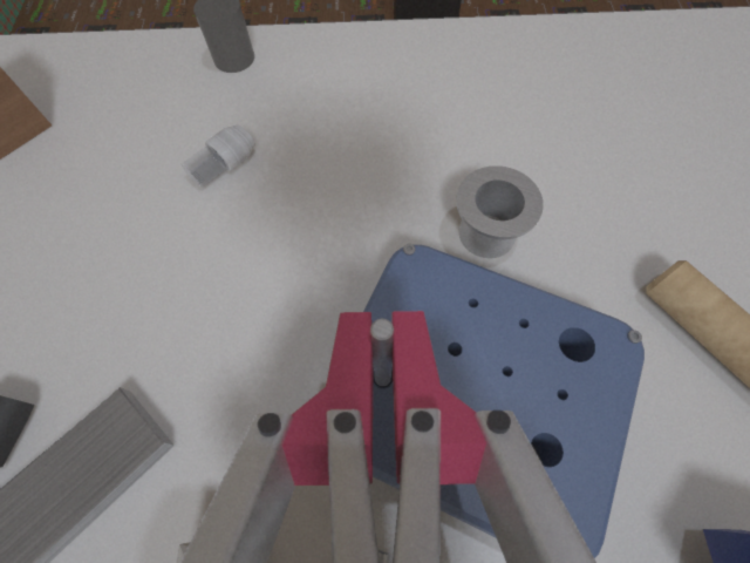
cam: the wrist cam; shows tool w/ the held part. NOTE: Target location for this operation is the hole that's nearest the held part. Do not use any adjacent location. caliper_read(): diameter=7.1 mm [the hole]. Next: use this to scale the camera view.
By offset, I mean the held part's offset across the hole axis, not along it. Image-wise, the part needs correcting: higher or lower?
Higher
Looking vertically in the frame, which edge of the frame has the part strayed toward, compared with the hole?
The bottom edge
